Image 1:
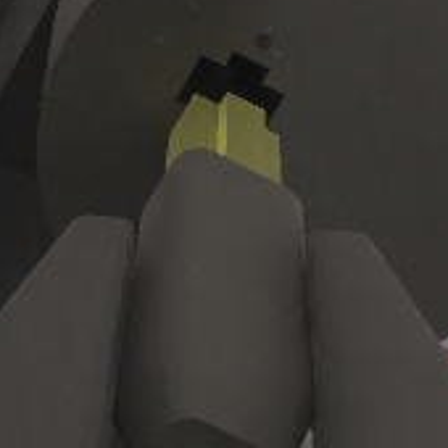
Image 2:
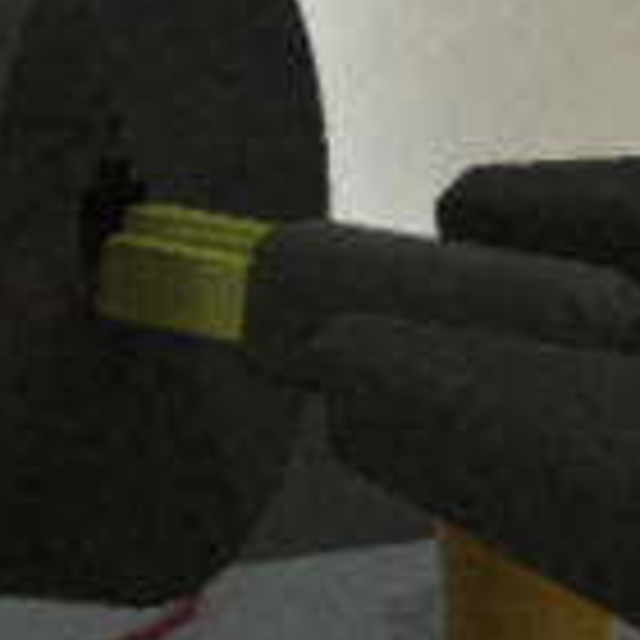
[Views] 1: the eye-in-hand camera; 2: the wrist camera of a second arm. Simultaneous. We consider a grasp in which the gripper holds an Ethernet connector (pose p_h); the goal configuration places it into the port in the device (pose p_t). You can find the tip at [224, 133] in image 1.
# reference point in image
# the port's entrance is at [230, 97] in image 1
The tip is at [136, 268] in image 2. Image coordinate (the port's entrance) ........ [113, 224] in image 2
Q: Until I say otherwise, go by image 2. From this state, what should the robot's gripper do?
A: Swing the Ethernet connector's back end 7° up in the image and 3° away from the camera, pivoting on its tip. Move the Ethernet connector 4 mm up in the image and 2 mm toward the camera. Then push it straight in.
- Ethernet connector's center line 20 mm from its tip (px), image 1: [220, 240]
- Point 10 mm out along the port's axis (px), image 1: [239, 138]
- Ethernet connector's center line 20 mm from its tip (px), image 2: [336, 306]
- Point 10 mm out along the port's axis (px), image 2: [217, 228]
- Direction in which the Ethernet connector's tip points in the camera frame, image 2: [-0.89, -0.15, 0.42]
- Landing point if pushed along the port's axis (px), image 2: [120, 267]
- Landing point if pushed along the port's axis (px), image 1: [223, 127]
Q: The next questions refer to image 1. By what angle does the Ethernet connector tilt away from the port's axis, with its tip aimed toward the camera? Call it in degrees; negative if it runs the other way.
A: +2
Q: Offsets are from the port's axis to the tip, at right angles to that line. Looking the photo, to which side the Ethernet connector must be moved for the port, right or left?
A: Right
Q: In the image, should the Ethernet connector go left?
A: No
